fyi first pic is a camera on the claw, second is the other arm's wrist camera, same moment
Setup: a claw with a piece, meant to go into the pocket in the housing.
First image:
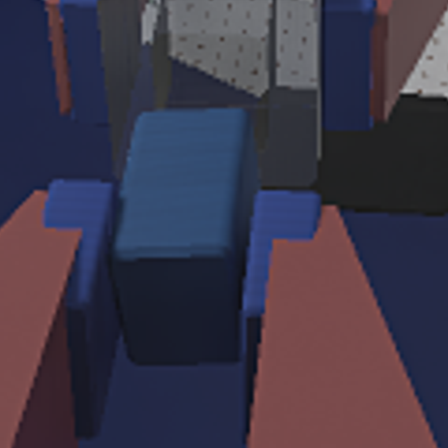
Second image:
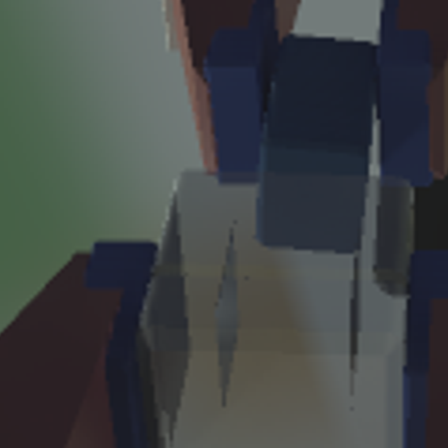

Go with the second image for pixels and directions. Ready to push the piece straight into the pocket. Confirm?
No. Roll the piece 4.6° clockwise, as seen from its rear end. Then slide it straight in.
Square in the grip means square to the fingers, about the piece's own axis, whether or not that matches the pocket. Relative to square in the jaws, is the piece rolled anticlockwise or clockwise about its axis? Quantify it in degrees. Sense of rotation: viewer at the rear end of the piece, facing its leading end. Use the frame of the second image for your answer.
6.6° anticlockwise
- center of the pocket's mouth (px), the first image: (211, 94)
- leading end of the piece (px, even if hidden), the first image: (202, 163)
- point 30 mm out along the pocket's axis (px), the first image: (180, 280)
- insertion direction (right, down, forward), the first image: [0.00, -0.56, 0.83]
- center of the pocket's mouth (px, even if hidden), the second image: (297, 274)
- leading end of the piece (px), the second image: (311, 201)
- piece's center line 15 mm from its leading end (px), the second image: (322, 122)
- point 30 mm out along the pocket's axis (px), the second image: (321, 108)
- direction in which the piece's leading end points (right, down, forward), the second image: [0.00, 0.55, -0.83]
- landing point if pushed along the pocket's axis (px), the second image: (300, 276)
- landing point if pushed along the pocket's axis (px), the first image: (214, 93)
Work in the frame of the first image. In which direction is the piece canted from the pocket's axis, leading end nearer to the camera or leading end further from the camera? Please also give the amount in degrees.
0.0°
